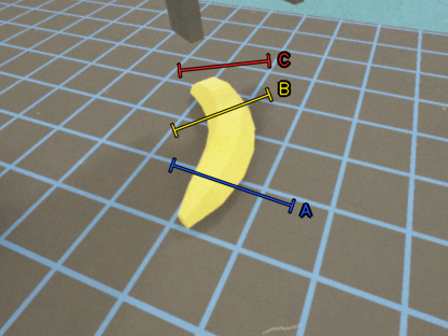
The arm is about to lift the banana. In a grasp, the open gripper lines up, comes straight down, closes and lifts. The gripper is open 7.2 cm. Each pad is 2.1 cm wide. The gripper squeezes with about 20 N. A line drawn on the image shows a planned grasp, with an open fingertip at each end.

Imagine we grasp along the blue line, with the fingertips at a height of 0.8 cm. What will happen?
It's held firmly, and lifts cleanly.
